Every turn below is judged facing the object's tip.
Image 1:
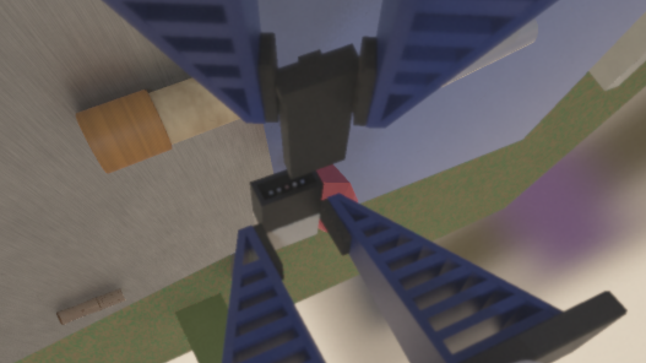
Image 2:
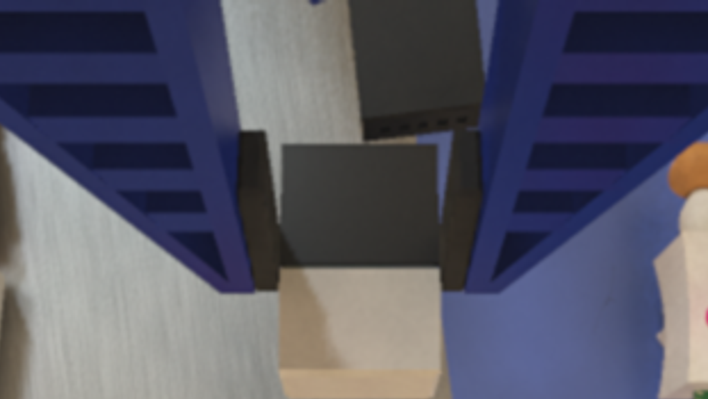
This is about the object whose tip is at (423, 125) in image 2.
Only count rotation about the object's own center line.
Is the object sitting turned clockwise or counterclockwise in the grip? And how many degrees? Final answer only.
clockwise, 24°
